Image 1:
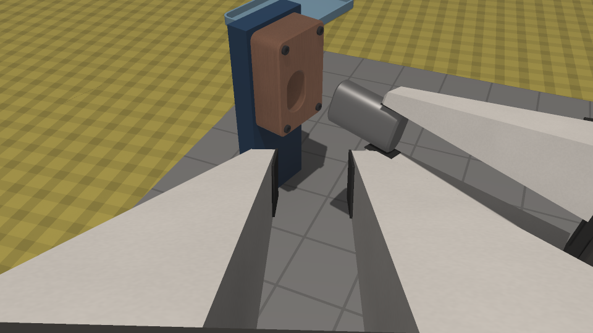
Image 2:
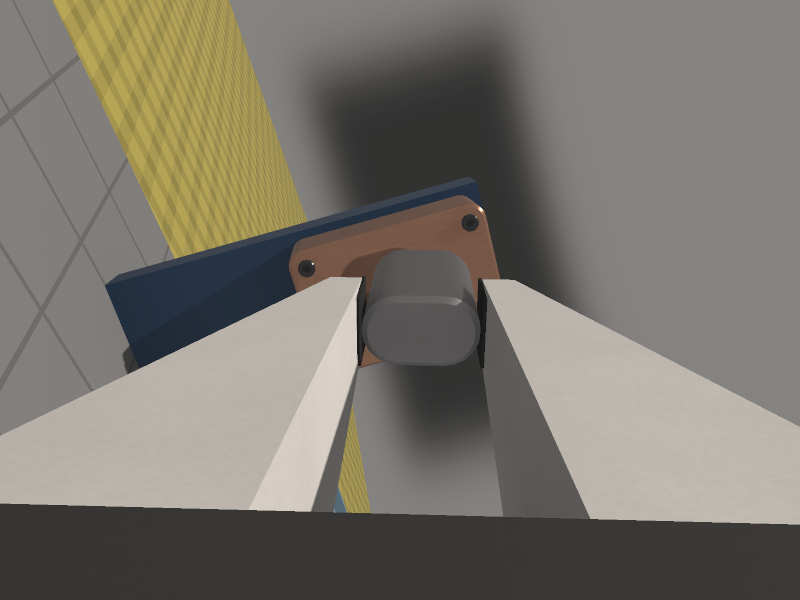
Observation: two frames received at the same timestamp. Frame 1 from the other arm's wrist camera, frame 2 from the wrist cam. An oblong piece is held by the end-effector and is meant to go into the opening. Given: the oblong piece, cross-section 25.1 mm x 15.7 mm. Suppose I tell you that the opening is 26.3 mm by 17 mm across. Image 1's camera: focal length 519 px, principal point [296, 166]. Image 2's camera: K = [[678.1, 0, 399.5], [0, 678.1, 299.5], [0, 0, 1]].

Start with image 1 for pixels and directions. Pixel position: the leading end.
[337, 99]
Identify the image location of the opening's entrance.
[296, 91]
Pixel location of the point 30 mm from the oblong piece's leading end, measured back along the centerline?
[384, 124]
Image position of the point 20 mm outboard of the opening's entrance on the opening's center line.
[323, 102]
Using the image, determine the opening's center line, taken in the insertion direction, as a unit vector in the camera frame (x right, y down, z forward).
[-0.78, -0.39, 0.49]
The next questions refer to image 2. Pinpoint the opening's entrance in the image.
[381, 280]
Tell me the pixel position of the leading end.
[421, 277]
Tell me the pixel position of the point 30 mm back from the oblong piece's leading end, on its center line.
[421, 317]
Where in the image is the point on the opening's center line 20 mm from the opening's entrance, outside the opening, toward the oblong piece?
[385, 298]
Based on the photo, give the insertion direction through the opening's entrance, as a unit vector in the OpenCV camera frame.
[-0.09, -0.29, 0.95]
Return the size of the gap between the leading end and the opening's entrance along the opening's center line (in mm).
34.1 mm
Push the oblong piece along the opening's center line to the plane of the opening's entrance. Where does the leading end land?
[409, 249]
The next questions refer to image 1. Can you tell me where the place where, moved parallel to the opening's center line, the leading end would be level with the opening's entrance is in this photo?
[288, 80]
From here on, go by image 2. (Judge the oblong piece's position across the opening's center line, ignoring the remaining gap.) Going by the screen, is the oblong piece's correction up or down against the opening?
The correction is down on the screen.
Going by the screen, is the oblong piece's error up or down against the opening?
The error is up on the screen.
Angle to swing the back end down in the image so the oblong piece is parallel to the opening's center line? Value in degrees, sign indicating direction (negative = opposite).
-2
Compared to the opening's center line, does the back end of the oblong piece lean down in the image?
Yes
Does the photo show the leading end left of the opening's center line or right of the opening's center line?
Right
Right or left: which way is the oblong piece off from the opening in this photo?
It's off to the right.
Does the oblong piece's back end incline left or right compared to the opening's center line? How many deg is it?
Left, 7°
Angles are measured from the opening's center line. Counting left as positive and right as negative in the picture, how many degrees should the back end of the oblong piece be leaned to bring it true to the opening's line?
-7°
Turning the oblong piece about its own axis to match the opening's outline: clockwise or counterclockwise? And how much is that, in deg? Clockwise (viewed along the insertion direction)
Counterclockwise, 15°
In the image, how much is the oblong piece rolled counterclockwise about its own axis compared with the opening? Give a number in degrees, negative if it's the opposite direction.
-15
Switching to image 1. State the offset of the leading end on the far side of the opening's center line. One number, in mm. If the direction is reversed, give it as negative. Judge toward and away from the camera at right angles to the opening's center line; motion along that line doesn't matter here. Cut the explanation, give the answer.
-12.1
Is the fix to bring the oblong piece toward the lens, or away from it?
Away from the lens, 12.1 mm.
